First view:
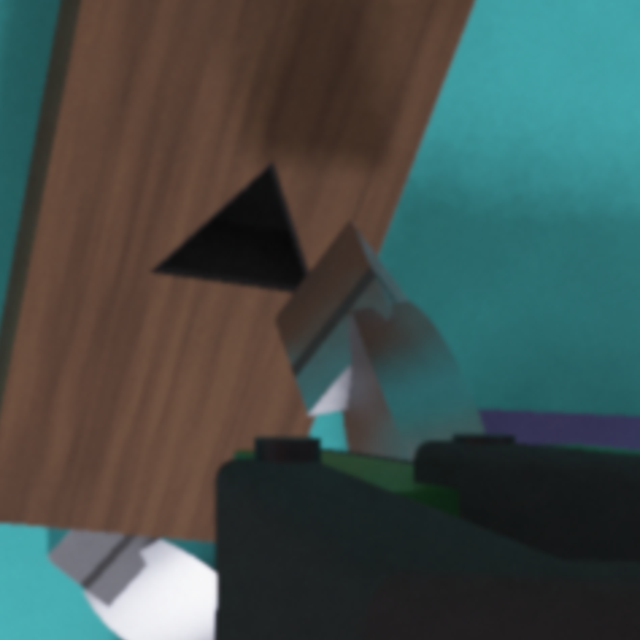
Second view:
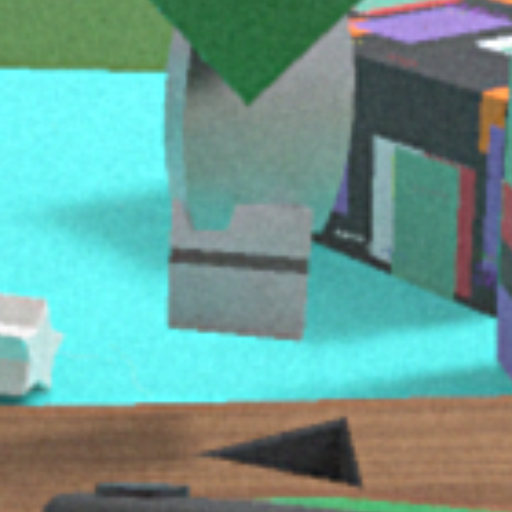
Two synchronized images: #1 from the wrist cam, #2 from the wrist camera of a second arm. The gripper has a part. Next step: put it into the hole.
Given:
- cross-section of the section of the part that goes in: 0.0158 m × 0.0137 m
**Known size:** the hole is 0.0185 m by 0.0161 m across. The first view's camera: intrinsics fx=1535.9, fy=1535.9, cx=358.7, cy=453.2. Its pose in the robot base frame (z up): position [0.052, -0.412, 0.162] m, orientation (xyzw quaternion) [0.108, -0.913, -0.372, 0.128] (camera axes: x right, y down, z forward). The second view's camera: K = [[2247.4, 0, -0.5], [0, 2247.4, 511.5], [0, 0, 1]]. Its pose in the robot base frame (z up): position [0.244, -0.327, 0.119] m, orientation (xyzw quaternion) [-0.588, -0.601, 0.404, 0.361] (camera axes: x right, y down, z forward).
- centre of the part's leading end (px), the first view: [343, 277]
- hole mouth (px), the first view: [246, 245]
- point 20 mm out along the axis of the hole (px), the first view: [265, 358]
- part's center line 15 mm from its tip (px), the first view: [384, 376]
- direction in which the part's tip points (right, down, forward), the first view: [-0.29, -0.76, 0.58]
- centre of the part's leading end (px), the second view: [242, 329]
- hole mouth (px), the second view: [301, 452]
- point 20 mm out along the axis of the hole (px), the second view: [303, 282]
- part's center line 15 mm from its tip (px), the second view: [251, 197]
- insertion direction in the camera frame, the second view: [0.04, 0.91, 0.41]
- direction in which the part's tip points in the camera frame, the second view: [-0.04, 0.97, 0.26]
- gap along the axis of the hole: 11.8 mm
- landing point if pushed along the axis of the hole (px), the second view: [242, 425]
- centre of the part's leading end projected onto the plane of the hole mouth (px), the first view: [328, 213]

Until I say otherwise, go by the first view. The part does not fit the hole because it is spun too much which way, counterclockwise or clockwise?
counterclockwise

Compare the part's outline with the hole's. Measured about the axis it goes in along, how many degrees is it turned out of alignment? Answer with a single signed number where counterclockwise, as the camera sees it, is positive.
+14 degrees

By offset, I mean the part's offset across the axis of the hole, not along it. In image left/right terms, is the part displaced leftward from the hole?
No

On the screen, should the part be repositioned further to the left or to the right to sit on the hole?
It should be repositioned further to the left.

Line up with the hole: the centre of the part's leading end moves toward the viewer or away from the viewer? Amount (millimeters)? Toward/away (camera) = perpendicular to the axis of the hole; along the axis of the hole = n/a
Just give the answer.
2.2 mm away

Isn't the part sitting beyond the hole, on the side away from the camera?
No

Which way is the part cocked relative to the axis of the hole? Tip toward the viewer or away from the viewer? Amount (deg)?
8° toward

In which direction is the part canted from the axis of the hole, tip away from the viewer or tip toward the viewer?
toward

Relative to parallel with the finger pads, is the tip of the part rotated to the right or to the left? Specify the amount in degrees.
0°

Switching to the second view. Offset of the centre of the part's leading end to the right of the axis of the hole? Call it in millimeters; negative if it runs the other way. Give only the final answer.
-6.7

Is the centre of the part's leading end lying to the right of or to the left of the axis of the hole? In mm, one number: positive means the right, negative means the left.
-6.7
